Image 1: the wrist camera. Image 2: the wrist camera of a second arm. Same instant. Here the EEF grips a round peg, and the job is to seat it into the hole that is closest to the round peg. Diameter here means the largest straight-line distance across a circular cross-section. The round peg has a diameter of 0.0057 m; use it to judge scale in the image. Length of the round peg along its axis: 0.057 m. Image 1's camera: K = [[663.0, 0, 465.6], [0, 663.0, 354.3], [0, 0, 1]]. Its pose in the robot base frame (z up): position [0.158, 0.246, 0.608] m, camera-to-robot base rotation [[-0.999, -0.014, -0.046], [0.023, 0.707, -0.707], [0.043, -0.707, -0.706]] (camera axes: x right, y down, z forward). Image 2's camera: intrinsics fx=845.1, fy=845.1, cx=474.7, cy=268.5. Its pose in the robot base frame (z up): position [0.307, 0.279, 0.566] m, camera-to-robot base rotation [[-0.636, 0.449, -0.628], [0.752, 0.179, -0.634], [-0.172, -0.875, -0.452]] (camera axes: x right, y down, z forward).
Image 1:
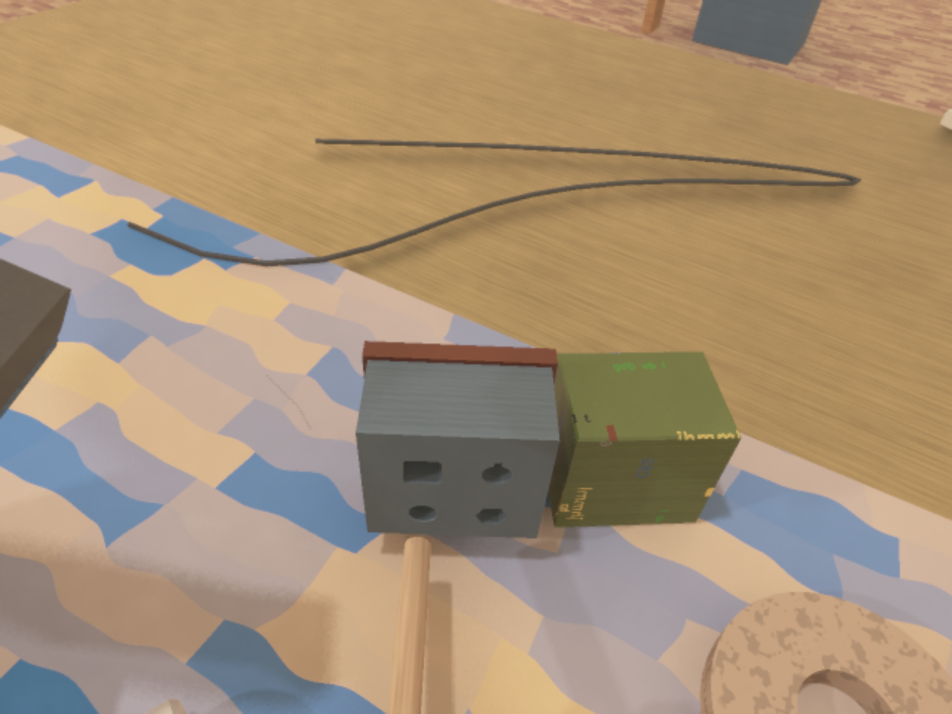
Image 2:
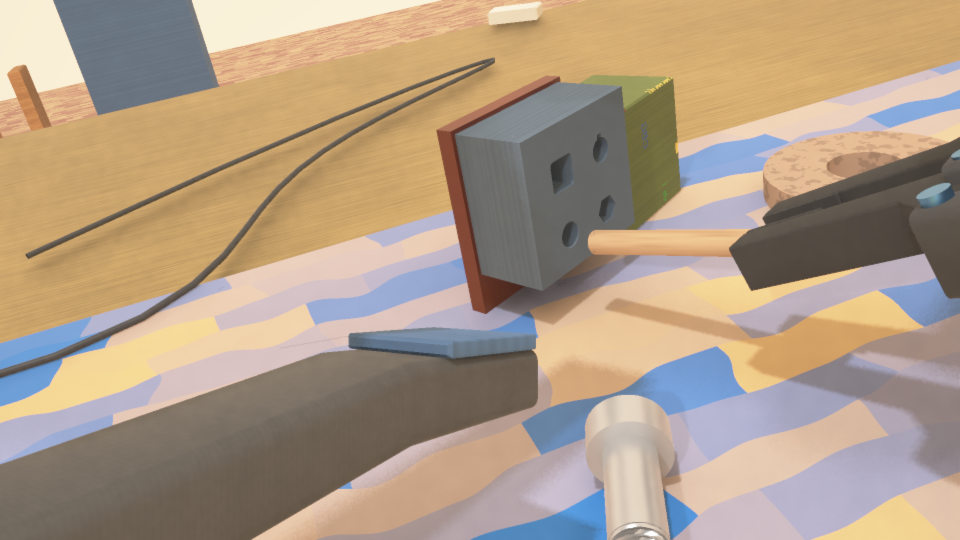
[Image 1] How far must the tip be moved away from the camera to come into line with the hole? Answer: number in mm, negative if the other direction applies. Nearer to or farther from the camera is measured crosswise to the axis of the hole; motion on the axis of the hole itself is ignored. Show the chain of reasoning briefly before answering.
Image 1: tip at (417, 545), hole at (422, 513)
Image 2: tip at (595, 242), hole at (570, 234)
Let g be the gap along the axis, d the offset away from image 1's camera, and s the offset to the right in image 1
s ≈ -0.6 mm
In image 1 it looks 6.7 mm out along the axis: 0.85 g + 0.52 d = 6.7
In image 2 it looks 0.5 mm across the axis (down is positive): 0.87 d - 0.49 s = 0.5
Solving: g = 7.7 mm, d = 0.2 mm
=> -0.2
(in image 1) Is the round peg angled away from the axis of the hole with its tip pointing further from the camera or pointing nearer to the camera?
further
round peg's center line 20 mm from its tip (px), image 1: (411, 629)
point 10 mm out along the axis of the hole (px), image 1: (419, 554)
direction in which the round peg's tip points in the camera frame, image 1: [0.00, -0.56, 0.83]
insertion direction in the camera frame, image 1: [0.01, -0.71, 0.71]
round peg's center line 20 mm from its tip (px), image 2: (668, 242)
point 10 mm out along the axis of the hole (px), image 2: (605, 241)
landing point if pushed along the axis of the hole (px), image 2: (569, 236)
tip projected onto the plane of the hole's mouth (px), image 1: (420, 514)
